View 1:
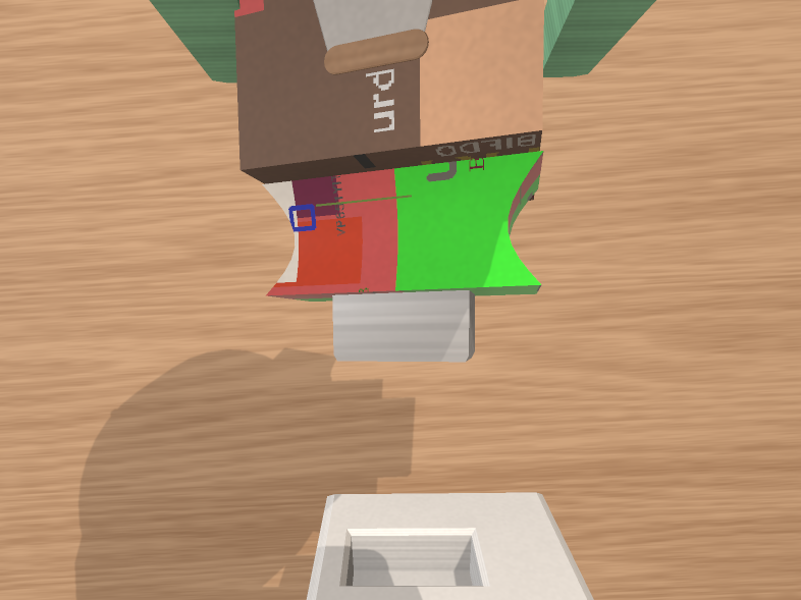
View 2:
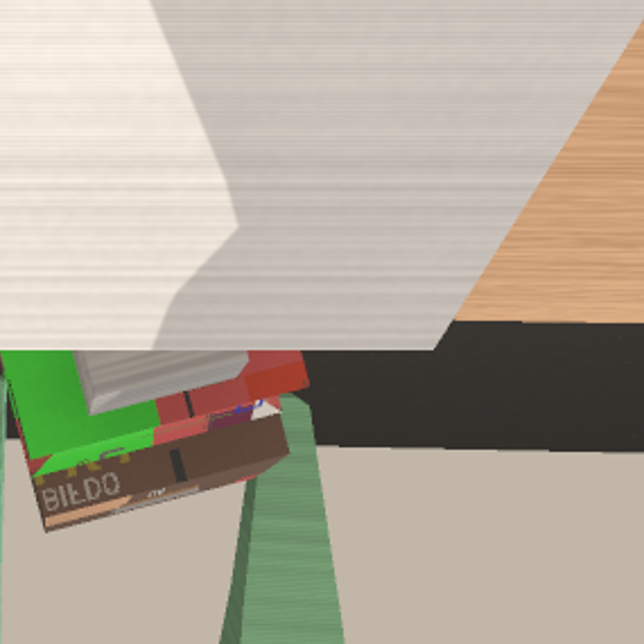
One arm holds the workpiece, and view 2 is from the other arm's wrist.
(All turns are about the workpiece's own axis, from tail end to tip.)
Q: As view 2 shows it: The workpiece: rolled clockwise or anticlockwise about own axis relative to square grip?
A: Anticlockwise
